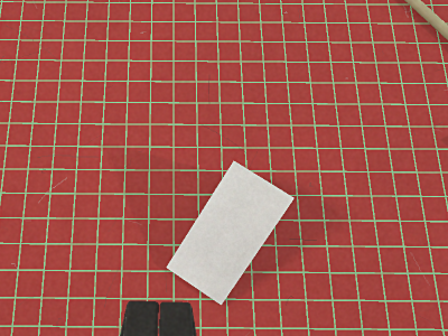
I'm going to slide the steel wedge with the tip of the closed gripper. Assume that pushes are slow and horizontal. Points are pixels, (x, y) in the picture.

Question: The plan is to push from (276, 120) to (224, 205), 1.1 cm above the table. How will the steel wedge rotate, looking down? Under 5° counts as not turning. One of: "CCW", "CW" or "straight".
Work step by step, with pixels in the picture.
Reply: In the picture, it goes mostly down.
The center of mass is at (233, 221).
The push's line passes left of the center of mass.
Pushing down, left of the center of mass, turns it counterclockwise.
Answer: CCW
